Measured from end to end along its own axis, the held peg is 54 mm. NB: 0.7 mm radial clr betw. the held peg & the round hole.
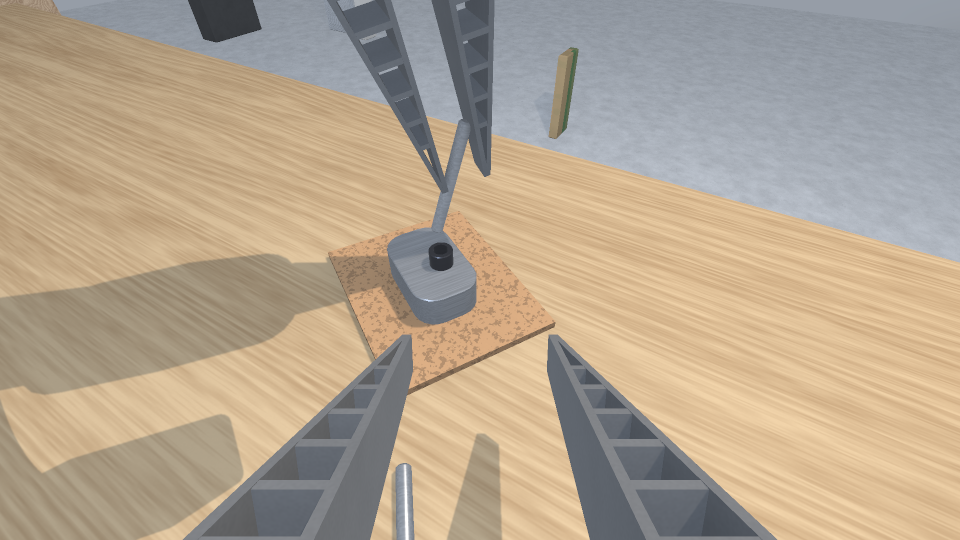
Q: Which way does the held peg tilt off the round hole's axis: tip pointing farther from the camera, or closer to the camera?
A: Closer

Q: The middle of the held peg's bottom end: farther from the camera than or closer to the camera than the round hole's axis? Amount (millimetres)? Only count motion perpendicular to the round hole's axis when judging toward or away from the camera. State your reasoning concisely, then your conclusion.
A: Tip at (436, 230), round hole at (440, 249)
Gap along the axis ≈ 2.9 mm
Pushed straight in, it lands at (437, 235)
Its miss has a component of 14.8 px farther from the camera
Scale that way ≈ 1.35 px/mm
Offset = 14.8 / 1.35 = 11.0 mm
Answer: Farther, 11.0 mm

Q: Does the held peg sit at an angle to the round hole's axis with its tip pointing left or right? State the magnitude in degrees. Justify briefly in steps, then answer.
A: Tip at (436, 230)
50 mm back along its center line: (463, 130)
If it were straight, that would be at (428, 132)
The difference has a component of 35.0 px right
At about 2.45 px/mm, that's 35.0 / 2.45 = 14.3 mm
Its upper end leans asin(14.3 / 50) = 17° that way, so its tip points left
Answer: Left, 17 degrees
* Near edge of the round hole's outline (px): (441, 254)
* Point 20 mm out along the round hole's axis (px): (438, 214)
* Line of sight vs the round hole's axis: 49 degrees
